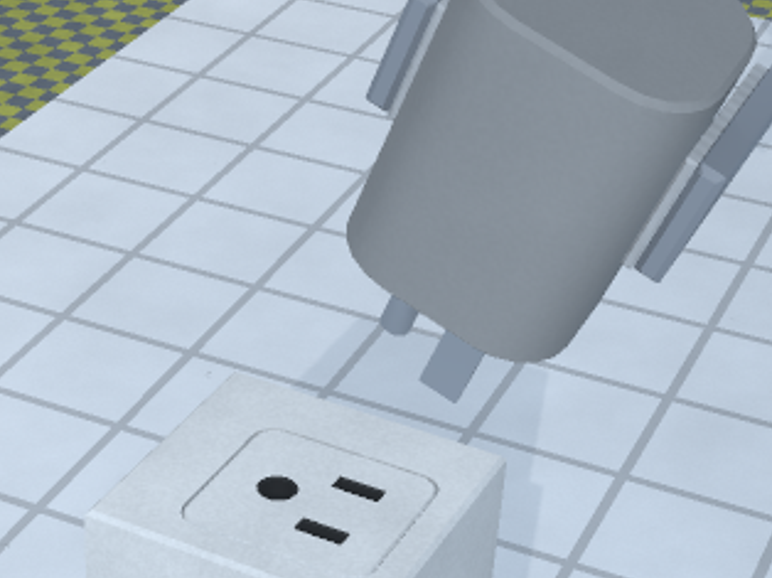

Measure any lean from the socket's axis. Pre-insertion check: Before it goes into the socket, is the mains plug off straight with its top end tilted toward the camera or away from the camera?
Its top end is tilted 15° toward the camera.
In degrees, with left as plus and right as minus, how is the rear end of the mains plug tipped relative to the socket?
-16°
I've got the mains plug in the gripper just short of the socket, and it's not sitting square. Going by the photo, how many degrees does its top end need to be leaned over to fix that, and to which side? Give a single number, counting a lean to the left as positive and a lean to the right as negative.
16°
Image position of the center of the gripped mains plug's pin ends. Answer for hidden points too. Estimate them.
[427, 347]
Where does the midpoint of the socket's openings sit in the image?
[310, 499]
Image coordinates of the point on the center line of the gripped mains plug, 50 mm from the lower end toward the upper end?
[563, 96]
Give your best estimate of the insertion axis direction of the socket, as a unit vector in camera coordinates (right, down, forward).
[-0.01, 0.82, 0.57]
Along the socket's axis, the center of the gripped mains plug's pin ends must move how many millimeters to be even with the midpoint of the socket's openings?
28 mm
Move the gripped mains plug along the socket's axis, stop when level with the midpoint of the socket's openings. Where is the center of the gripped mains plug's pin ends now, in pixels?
[413, 502]
